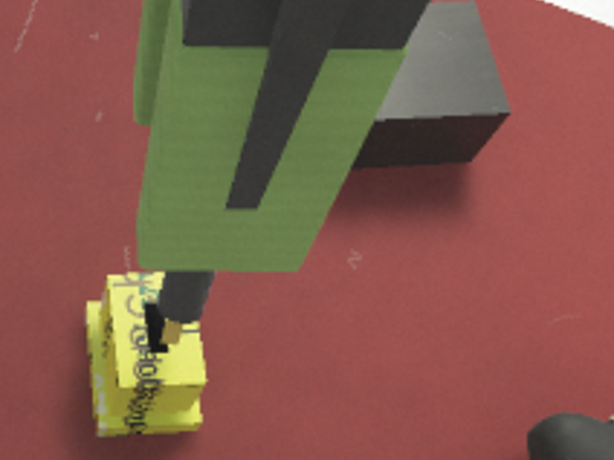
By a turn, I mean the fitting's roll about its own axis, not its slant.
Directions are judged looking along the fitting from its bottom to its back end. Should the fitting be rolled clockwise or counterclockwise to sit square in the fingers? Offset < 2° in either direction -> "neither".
clockwise

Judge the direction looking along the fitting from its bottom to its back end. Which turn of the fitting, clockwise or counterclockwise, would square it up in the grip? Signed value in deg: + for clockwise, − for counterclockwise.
14

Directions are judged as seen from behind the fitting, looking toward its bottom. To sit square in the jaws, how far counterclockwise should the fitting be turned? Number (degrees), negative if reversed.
14

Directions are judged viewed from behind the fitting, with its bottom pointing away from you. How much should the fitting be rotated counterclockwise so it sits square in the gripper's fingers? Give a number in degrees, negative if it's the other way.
14
